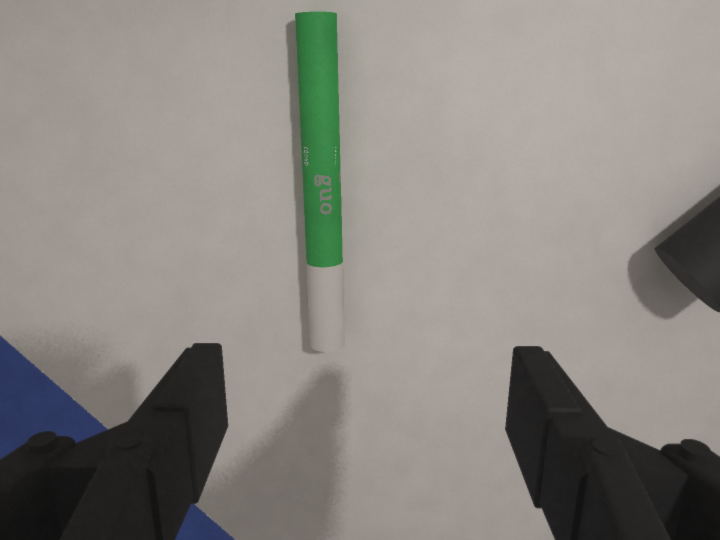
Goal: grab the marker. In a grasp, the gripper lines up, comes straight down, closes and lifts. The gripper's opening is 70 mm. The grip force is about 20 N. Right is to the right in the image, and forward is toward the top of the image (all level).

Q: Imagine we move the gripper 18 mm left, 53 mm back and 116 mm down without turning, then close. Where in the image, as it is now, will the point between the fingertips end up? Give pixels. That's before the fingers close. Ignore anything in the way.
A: (328, 359)

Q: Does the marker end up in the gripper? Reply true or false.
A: true
